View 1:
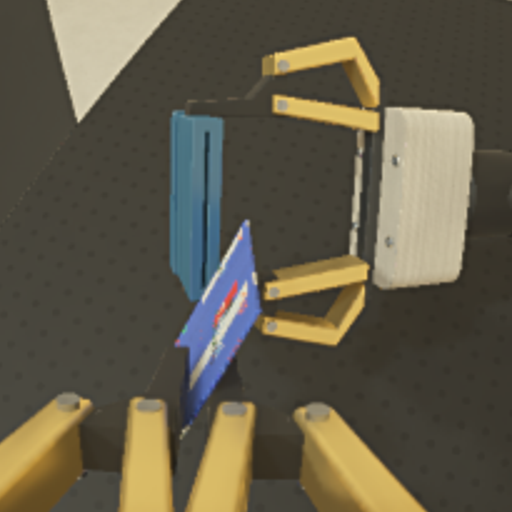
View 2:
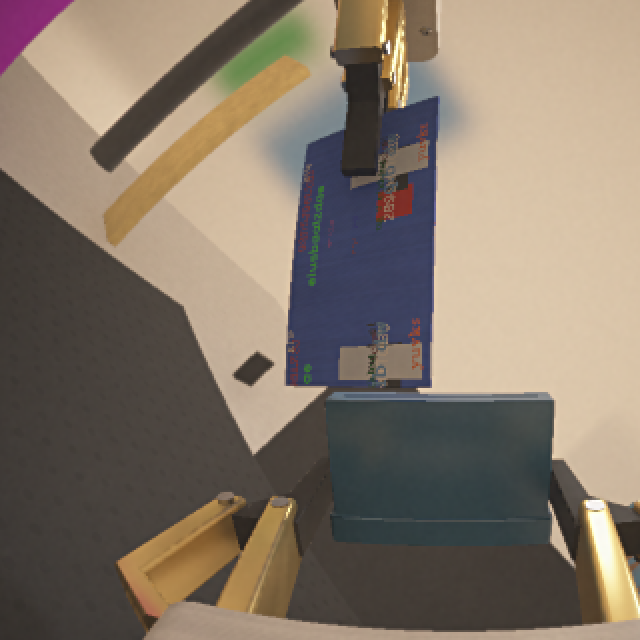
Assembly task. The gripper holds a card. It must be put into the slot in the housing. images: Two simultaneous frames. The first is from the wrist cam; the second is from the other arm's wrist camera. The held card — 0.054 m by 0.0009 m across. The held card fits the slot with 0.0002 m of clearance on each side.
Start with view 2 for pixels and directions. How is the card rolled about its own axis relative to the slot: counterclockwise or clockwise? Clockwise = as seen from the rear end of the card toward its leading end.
clockwise
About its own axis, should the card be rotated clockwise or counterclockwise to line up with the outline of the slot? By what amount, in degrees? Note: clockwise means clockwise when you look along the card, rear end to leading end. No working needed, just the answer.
counterclockwise, 27°
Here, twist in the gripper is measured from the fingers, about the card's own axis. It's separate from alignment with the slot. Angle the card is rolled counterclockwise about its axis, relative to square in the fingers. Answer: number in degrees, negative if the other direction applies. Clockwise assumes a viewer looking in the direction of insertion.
-27
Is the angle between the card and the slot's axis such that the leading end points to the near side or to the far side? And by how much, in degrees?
near side, 13°
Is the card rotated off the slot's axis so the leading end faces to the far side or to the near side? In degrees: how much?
near side, 13°
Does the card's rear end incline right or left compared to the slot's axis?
right
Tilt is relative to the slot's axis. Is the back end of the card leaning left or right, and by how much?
Right, 3°
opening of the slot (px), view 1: x=206, y=212
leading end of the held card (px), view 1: x=209, y=286
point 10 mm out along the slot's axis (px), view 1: x=211, y=219
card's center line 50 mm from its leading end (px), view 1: x=201, y=346
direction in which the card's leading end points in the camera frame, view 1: [0.00, -0.18, 0.98]
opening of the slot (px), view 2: x=439, y=396
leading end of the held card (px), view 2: x=348, y=387
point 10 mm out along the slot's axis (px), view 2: x=439, y=361
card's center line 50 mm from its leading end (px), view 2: x=357, y=218
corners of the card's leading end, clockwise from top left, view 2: x=287, y=386, x=425, y=387, x=427, y=387, x=289, y=386
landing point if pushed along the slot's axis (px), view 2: x=349, y=396
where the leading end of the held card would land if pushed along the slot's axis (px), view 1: x=207, y=284
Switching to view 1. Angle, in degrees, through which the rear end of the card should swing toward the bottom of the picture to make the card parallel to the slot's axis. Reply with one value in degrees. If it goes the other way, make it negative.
+1
